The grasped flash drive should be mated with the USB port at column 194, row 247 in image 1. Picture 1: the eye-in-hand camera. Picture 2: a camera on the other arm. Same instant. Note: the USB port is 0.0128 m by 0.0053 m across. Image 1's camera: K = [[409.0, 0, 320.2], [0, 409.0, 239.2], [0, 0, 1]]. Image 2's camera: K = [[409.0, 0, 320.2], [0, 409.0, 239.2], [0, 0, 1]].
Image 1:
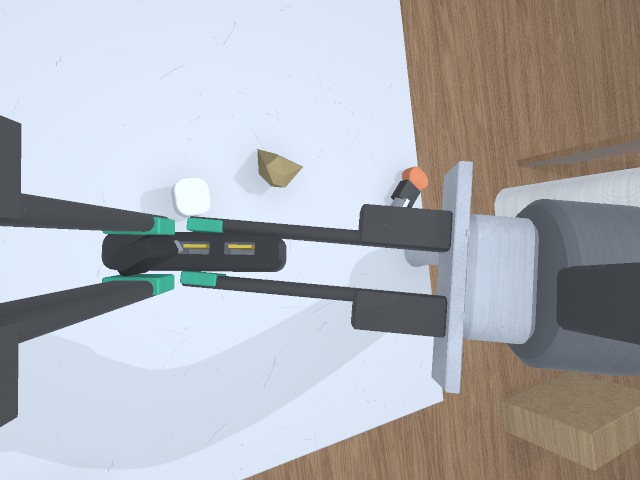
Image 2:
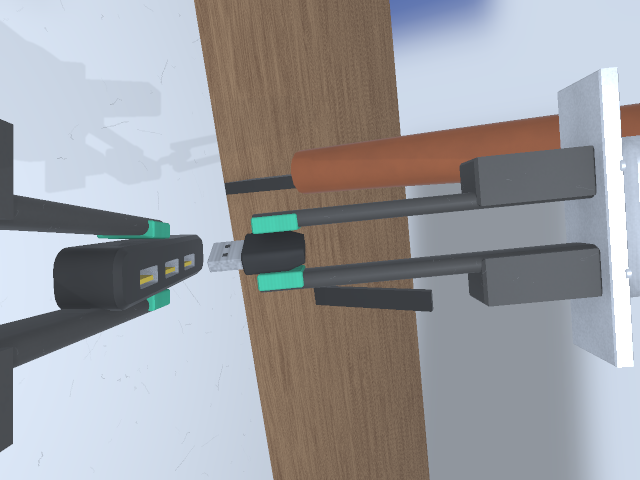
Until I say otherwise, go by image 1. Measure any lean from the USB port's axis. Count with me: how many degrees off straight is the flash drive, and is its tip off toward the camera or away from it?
3 degrees, away from the camera.
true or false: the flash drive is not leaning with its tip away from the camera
false
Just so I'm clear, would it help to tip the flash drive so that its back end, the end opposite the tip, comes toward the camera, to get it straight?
No
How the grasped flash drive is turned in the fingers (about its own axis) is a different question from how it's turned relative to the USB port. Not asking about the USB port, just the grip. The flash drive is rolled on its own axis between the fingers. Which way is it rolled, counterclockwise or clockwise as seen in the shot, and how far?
Counterclockwise, 30°
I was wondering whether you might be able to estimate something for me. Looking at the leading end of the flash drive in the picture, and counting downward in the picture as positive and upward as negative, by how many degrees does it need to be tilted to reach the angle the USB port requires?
+5°
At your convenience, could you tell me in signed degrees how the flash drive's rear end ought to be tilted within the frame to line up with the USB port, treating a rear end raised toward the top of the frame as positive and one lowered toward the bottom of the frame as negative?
+5°
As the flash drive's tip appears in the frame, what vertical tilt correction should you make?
Tip tilted down
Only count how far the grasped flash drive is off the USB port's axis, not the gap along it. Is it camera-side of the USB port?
No.
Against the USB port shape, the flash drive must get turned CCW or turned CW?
CW
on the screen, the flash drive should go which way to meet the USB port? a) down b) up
b
